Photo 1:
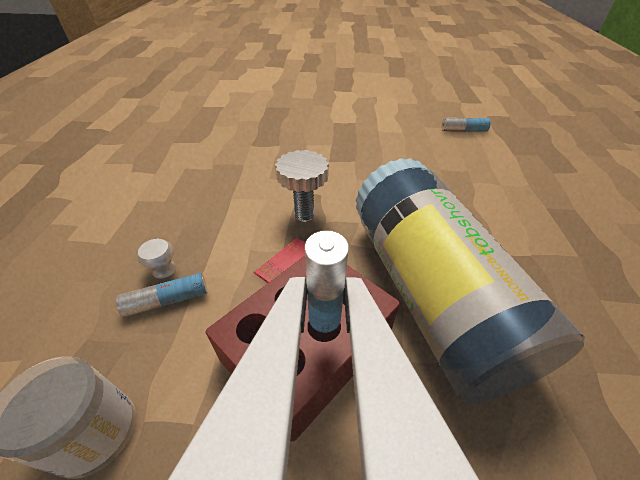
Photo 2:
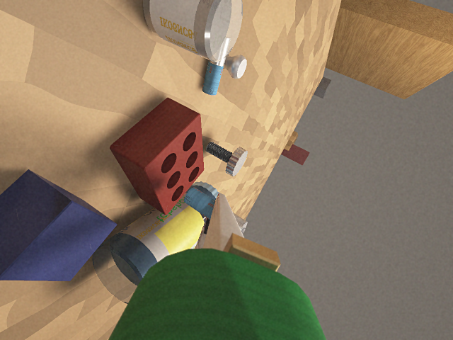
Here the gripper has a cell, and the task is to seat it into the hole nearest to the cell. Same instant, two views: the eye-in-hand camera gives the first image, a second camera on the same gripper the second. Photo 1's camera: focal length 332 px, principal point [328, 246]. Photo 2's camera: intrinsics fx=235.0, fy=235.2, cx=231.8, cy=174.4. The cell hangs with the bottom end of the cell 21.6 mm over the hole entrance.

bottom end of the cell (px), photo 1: [324, 317]
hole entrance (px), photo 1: [324, 326]
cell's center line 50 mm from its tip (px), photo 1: [326, 246]
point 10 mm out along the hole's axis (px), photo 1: [324, 315]
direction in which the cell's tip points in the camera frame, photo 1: [-0.02, 0.63, 0.78]
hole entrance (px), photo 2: [173, 179]
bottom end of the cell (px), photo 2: [189, 194]
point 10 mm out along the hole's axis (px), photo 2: [183, 185]
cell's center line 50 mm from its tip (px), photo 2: [242, 230]
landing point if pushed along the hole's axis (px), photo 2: [168, 181]
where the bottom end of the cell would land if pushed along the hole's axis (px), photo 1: [324, 341]

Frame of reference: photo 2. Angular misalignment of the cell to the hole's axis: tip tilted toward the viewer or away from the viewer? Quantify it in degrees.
away, 4.0°

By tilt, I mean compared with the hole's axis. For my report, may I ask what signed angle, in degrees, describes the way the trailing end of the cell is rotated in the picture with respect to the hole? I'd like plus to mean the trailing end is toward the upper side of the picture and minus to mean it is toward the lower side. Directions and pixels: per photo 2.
-2.0°

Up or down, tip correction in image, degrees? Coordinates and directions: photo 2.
Down 2.0°

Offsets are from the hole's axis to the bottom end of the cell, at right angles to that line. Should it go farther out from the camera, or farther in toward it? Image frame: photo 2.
Farther out from the camera, 7 mm.

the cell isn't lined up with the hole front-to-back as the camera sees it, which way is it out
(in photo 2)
forward, toward the camera
